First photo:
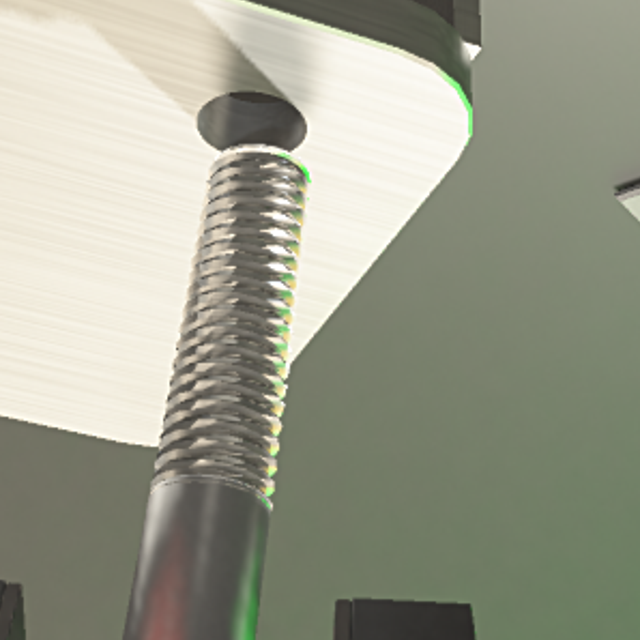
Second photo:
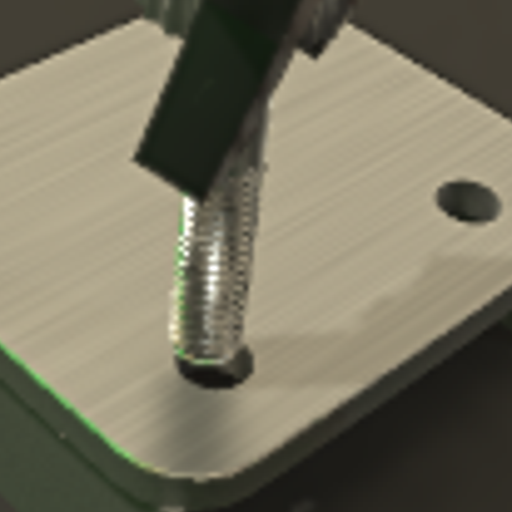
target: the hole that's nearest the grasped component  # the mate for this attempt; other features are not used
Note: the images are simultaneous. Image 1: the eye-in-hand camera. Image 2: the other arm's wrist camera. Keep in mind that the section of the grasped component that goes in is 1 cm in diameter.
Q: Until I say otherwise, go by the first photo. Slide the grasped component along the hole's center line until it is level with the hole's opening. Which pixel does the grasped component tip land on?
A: (265, 134)
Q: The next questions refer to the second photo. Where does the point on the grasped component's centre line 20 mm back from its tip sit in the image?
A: (218, 223)
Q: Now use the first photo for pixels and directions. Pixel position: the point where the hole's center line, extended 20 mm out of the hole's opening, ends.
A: (229, 316)
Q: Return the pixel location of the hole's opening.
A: (251, 126)
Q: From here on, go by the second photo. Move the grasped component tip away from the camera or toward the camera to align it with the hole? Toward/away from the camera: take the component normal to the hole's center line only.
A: Away
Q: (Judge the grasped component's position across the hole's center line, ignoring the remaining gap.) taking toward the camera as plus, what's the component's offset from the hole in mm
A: +0.8 mm
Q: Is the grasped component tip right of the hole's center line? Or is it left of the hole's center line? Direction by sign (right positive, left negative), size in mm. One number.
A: -1.6
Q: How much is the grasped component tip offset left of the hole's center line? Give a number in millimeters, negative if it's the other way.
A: 1.6
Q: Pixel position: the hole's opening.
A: (214, 361)
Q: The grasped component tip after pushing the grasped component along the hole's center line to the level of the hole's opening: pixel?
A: (202, 364)
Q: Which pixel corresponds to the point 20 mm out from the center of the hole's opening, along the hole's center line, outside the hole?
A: (229, 251)
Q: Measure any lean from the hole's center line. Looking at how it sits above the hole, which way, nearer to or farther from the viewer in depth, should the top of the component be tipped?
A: Toward the viewer
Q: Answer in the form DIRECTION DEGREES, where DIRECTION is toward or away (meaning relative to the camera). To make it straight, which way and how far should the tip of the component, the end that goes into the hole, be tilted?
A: away 2.6
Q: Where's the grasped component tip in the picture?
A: (205, 341)
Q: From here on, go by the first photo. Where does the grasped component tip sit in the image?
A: (261, 172)
